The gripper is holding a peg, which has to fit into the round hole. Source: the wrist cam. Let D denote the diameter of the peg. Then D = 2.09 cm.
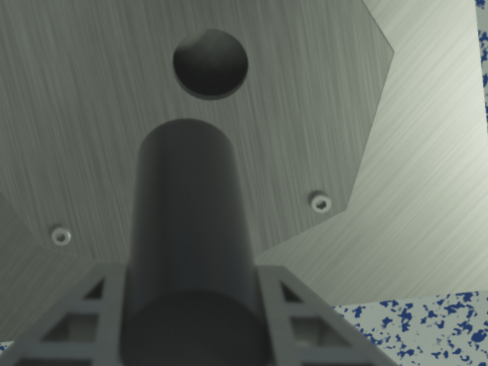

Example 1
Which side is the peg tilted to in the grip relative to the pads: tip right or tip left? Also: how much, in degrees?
0°

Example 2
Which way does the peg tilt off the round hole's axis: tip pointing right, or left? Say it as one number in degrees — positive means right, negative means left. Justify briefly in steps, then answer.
Tip at (186, 164)
50 mm back along its center line: (193, 323)
If it were straight, that would be at (165, 322)
The difference has a component of 27.7 px right
At about 6.8 px/mm, that's 27.7 / 6.8 = 4.1 mm
Its rear end leans asin(4.1 / 50) = 5° that way, so its tip points left
Answer: -5

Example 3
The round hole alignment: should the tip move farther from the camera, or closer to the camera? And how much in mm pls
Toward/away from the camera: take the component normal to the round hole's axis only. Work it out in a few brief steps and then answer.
Tip at (186, 164), round hole at (210, 65)
Gap along the axis ≈ 62.8 mm
Pushed straight in, it lands at (200, 61)
Its miss has a component of 2.8 px closer to the camera
Scale that way ≈ 3.35 px/mm
Offset = 2.8 / 3.35 = 0.8 mm
Answer: 0.8 mm farther

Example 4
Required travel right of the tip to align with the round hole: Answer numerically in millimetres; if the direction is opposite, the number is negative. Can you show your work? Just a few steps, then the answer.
Tip at (186, 164), round hole at (210, 65)
Gap along the axis ≈ 62.8 mm
Pushed straight in, it lands at (200, 61)
Its miss has a component of 10.3 px left
Scale that way ≈ 3.57 px/mm
Offset = 10.3 / 3.57 = 2.9 mm
Answer: 2.9

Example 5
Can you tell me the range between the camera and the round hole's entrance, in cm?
22.8 cm

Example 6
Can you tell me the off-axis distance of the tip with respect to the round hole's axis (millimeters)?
3.0
